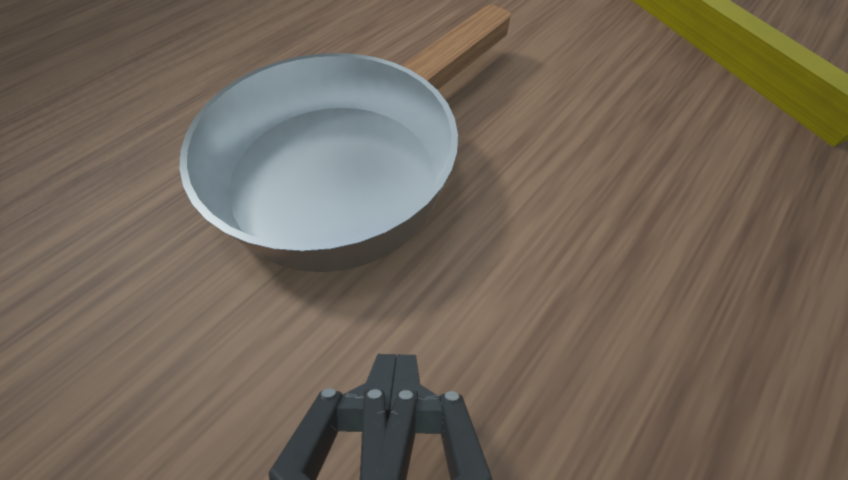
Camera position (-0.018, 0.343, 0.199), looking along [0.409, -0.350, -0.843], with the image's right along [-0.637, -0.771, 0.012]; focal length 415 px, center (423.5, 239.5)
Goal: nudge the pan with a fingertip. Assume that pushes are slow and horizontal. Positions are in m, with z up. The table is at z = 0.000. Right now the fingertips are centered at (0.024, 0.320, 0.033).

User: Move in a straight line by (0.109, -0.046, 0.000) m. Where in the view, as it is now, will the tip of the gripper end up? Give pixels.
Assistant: (341, 155)

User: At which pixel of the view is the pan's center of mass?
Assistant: (339, 158)

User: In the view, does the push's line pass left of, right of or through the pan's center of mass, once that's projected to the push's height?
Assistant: Through it

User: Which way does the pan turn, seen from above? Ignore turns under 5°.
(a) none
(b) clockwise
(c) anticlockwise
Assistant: a

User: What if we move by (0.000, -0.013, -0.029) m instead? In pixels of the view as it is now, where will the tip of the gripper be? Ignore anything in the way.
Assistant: (421, 363)

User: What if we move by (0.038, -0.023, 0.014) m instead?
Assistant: (383, 252)

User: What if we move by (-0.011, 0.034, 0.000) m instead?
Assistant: (341, 448)
